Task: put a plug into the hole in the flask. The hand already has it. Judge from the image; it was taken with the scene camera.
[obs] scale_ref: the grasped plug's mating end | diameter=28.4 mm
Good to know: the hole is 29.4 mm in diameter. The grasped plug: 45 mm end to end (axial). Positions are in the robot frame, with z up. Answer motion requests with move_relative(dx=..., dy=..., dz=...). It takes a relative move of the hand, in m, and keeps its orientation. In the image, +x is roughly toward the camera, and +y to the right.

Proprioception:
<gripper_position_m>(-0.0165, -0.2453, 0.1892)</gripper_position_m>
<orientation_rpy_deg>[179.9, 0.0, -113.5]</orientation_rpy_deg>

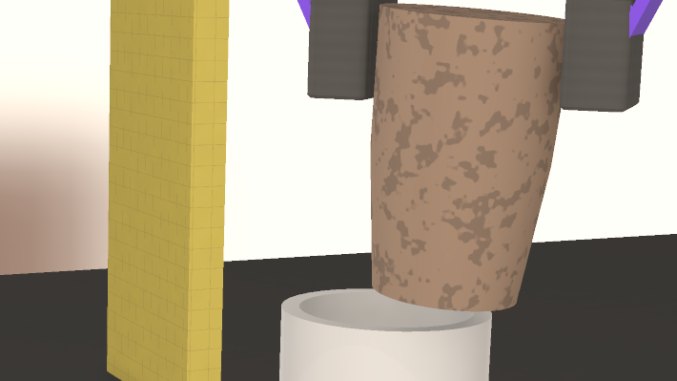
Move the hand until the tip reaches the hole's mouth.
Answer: move_relative(dx=-0.0119, dy=-0.0075, dz=-0.0053)
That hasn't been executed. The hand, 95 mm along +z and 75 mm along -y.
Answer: move_relative(dx=0.0000, dy=-0.0750, dz=0.0950)
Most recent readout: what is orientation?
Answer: [179.9, 0.0, -113.5]
